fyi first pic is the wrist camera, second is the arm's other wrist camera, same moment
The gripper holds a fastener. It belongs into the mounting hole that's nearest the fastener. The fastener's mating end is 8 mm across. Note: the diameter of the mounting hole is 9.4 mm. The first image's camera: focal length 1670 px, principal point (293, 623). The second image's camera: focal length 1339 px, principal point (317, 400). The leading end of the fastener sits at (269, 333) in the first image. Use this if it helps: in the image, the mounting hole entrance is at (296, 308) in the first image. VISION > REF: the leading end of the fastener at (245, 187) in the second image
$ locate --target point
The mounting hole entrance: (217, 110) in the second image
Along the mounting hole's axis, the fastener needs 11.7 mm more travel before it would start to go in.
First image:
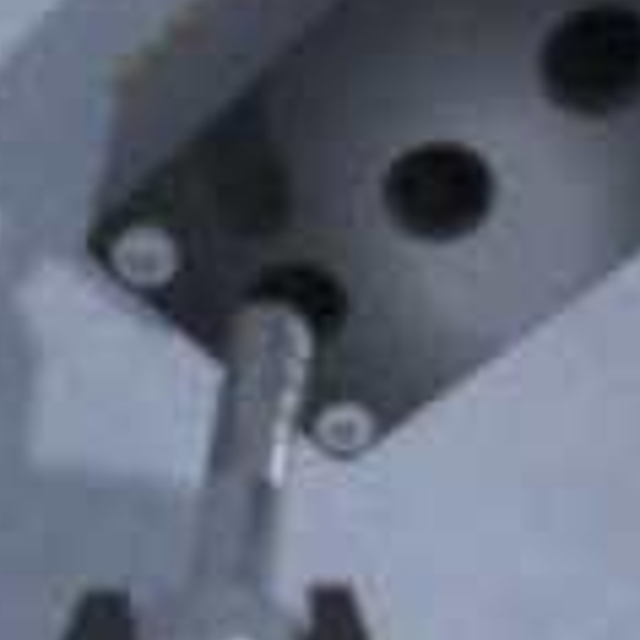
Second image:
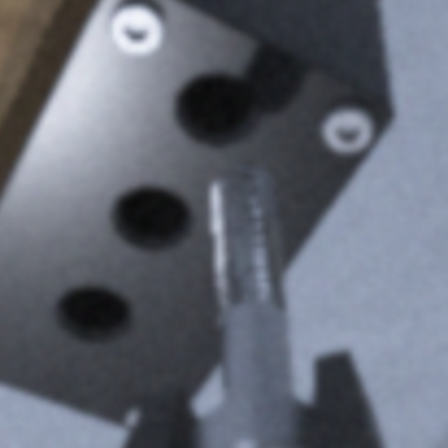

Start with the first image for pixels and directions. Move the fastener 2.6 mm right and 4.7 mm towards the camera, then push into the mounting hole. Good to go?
No. That move goes the wrong way. Swing the fastener's back end 3° right, pivoting on its tip. Shift the fastener 2.6 mm right and 4.7 mm away from the camera. Then push it straight in.
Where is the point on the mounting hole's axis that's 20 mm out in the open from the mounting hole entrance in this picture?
(289, 422)
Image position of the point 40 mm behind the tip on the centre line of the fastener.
(227, 603)
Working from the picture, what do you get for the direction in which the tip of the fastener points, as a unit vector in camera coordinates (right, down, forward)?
[0.08, -0.69, 0.72]
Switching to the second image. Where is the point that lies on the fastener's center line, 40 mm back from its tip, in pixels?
(260, 408)
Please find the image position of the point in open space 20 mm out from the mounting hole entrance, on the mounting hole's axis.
(214, 201)
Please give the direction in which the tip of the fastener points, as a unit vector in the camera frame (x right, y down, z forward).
[-0.08, -0.70, 0.71]
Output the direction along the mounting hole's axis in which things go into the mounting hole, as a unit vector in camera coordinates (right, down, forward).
[-0.03, -0.71, 0.71]
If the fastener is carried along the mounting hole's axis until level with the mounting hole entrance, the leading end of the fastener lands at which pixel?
(245, 135)
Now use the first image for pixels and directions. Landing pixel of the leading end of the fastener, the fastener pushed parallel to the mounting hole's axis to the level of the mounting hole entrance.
(273, 269)
